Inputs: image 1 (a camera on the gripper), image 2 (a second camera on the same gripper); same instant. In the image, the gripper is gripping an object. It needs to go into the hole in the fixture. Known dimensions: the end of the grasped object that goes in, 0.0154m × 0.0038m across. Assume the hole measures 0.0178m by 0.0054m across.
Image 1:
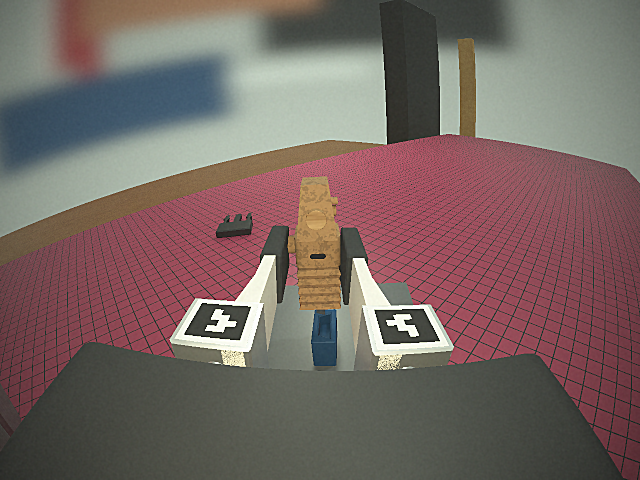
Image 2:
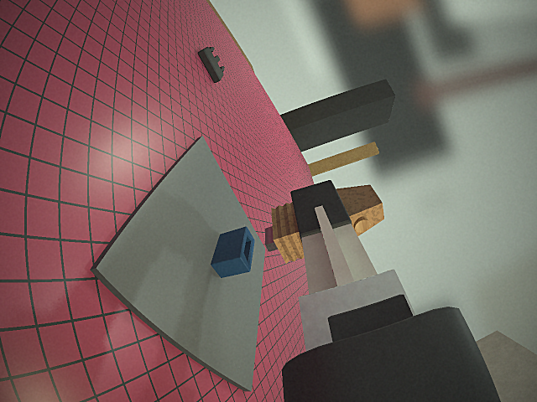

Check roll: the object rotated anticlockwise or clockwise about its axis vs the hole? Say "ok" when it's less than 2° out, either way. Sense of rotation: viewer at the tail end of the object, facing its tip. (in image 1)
anticlockwise
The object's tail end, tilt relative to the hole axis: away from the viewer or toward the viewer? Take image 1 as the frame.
away
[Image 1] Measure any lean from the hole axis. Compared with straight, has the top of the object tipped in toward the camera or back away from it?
It has tipped 3.4 degrees back away from the camera.
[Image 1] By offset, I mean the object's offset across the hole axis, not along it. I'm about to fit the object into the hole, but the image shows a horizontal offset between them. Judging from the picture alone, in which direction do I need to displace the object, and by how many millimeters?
Right, 1.1 mm.
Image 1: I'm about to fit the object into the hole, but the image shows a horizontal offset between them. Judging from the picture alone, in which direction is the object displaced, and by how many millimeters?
Left, 1.1 mm.
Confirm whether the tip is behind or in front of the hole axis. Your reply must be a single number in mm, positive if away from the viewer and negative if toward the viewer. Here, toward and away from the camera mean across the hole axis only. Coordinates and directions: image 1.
1.7
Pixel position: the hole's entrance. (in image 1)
[324, 324]
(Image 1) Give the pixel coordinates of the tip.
[320, 305]
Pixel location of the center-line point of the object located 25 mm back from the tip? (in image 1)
[318, 257]
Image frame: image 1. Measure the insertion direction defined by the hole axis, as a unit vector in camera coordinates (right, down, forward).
[0.07, 0.91, 0.41]
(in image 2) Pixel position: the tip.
[266, 238]
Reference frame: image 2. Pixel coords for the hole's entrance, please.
[248, 247]
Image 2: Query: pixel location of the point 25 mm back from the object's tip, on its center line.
[313, 223]
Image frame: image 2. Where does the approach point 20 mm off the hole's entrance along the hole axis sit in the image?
[285, 237]
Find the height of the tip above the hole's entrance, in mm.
10.5
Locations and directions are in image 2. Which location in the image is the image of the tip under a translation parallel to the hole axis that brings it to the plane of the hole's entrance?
[247, 244]
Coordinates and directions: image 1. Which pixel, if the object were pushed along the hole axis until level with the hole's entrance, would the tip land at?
[321, 322]
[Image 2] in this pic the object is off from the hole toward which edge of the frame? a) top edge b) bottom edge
a
